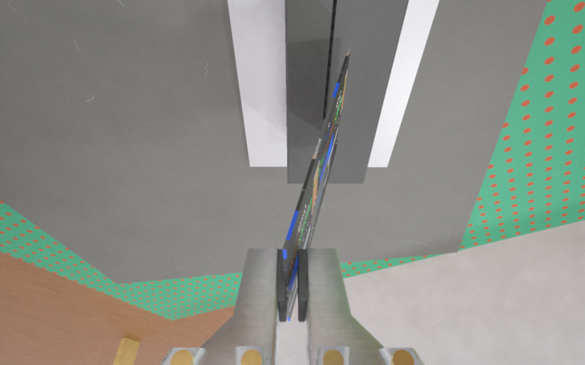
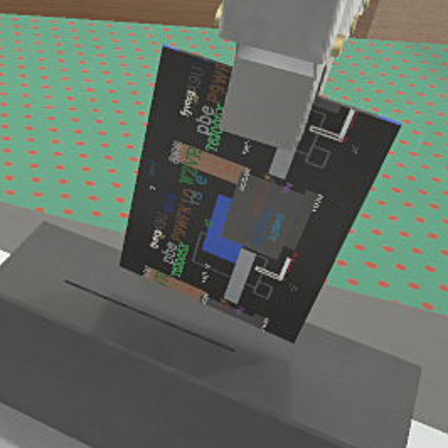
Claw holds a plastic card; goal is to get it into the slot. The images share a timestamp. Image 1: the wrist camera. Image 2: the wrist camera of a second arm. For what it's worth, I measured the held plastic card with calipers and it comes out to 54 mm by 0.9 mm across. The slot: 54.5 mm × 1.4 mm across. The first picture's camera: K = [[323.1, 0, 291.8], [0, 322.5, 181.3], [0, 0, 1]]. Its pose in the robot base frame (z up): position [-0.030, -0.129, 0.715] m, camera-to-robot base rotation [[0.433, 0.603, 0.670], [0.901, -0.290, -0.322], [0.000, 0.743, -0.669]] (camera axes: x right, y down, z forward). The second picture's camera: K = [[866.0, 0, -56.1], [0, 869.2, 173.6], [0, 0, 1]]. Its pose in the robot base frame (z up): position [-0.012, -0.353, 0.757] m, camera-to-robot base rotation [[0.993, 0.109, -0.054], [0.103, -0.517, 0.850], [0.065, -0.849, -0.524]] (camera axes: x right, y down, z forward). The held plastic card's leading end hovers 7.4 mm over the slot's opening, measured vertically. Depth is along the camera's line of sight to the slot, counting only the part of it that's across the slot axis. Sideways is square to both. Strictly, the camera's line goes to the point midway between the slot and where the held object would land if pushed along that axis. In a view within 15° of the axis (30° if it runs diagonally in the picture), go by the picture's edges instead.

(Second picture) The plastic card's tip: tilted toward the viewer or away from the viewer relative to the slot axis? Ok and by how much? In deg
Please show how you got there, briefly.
If it were straight, the plastic card would be seen about 53° from end-on
It's seen about 37° from end-on
Its back end leans 53 - 37 = 16° toward the viewer, so its tip points away from the viewer
Final answer: 16° away
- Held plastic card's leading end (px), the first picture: (341, 106)
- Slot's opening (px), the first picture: (328, 66)
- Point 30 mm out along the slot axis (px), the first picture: (335, 108)
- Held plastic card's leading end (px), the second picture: (203, 302)
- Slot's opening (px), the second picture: (145, 314)
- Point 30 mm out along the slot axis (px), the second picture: (165, 233)
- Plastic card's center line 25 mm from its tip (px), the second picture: (220, 250)
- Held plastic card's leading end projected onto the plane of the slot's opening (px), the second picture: (198, 321)
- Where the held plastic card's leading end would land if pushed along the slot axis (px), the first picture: (339, 96)
